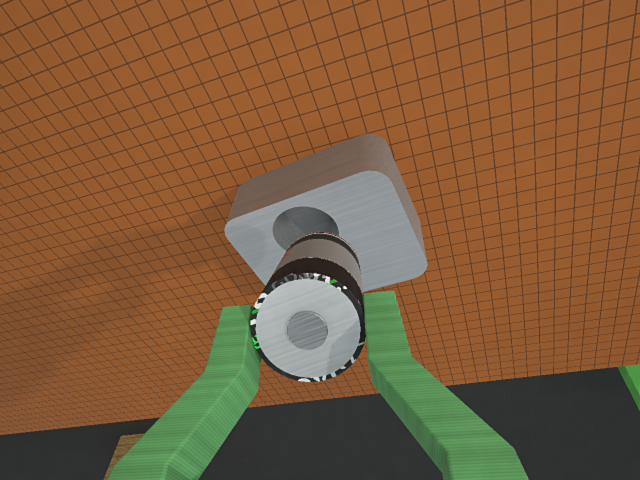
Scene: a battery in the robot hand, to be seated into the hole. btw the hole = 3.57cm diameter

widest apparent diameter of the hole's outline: 66 px
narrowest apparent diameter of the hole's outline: 50 px
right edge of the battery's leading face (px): (359, 275)
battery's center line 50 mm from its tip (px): (310, 314)
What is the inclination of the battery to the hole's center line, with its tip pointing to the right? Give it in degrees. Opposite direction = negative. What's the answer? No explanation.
+3
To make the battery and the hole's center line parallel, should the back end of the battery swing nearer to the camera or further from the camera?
further
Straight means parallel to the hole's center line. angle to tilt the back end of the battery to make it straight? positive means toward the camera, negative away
-30°
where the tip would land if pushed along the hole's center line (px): (326, 200)
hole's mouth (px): (305, 232)
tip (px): (320, 270)
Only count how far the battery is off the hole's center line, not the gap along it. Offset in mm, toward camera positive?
22.9 mm
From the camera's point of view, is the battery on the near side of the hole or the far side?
The near side.
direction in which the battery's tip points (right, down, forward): [0.07, -0.20, 0.98]
